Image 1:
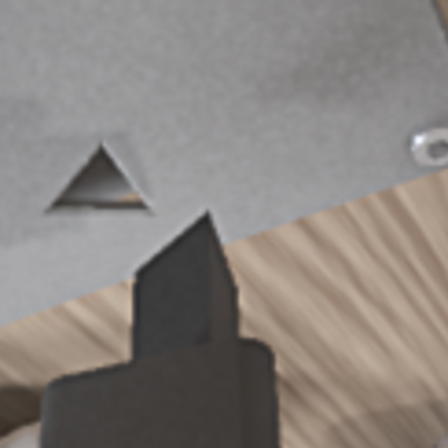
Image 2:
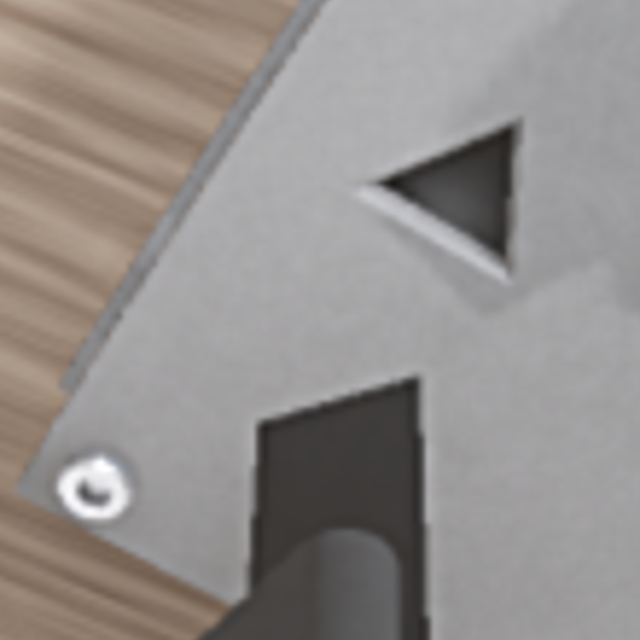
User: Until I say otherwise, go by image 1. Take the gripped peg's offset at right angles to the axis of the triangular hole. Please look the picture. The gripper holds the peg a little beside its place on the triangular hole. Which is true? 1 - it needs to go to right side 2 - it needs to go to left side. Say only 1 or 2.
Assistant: 2
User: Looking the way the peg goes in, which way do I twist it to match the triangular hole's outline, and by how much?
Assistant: Counterclockwise, 8.7°
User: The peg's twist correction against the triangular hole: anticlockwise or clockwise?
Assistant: The twist correction is anticlockwise.
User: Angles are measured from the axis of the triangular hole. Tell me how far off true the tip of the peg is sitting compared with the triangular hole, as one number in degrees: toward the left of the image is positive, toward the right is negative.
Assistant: -2.9°
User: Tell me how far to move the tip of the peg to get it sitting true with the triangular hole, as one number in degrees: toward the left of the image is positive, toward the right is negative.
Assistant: 2.9°
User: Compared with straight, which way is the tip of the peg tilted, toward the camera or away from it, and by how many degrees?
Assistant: Away from the camera, 7.9°
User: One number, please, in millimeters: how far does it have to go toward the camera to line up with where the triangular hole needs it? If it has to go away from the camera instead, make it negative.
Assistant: -5 mm
